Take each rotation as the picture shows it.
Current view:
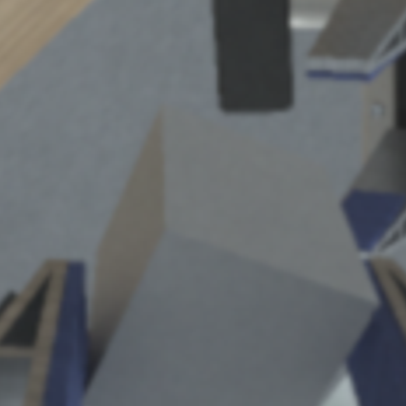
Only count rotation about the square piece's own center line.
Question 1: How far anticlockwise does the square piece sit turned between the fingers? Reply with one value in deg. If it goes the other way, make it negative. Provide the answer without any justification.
-22
